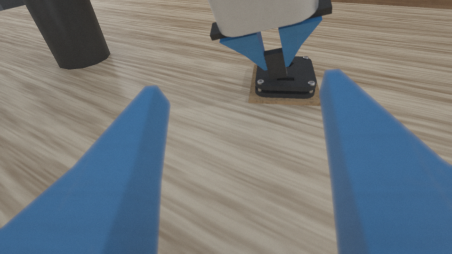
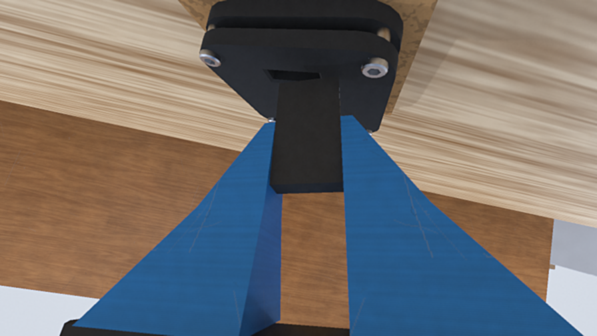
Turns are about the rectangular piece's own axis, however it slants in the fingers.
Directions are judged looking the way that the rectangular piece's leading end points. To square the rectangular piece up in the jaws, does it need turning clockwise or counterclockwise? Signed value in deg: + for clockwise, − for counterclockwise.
0
